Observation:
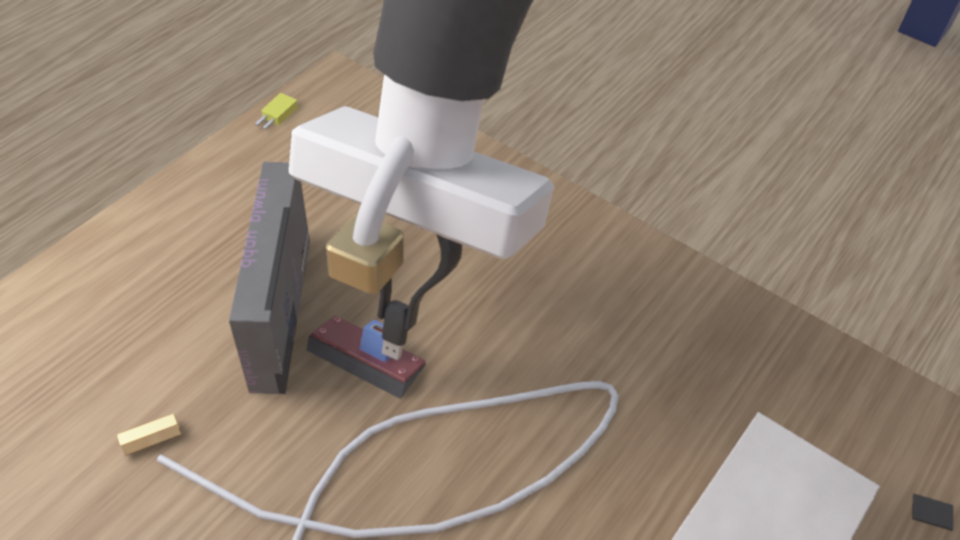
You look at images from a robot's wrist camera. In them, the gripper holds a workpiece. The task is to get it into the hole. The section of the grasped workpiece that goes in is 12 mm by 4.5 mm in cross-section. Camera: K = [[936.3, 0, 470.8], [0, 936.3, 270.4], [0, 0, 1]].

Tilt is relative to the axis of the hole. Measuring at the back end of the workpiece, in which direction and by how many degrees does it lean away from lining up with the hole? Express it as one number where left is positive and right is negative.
+3°
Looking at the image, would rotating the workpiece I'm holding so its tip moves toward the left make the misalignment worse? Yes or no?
No
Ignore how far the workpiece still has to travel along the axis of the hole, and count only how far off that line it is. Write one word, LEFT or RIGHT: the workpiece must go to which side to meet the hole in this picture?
LEFT
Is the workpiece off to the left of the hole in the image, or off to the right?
It's off to the right.
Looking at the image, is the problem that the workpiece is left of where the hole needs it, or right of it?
It's right of it.
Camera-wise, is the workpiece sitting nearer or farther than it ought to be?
nearer
